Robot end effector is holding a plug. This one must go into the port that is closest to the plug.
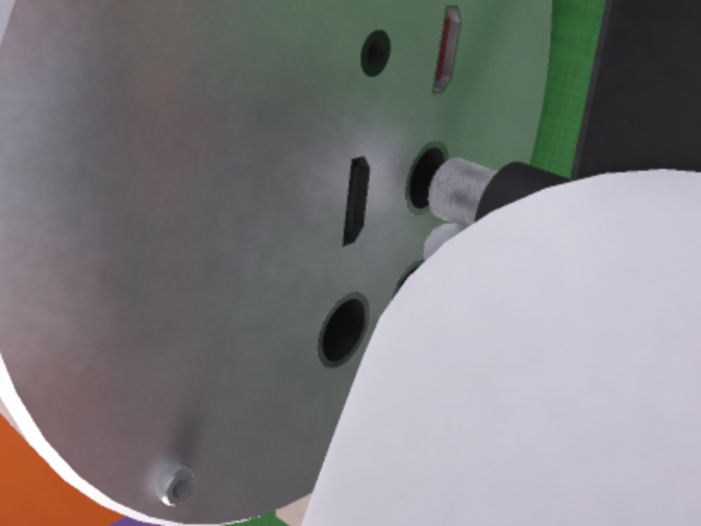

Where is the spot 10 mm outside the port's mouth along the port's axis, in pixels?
[474, 193]
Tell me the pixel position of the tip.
[442, 184]
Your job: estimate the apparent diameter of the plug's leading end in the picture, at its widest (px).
44
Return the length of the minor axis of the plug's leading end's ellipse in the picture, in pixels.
25
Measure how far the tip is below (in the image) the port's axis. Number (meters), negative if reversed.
0.0003
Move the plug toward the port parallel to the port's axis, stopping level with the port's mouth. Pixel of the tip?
[425, 179]
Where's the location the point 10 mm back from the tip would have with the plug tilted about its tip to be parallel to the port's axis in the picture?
[490, 201]
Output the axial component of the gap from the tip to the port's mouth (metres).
0.0038
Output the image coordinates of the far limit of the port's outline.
[442, 183]
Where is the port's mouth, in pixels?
[427, 178]
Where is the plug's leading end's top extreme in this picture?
[450, 164]
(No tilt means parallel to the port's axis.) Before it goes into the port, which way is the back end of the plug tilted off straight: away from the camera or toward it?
The back end is tilted 7° toward the camera.
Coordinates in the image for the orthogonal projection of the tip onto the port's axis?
[444, 183]
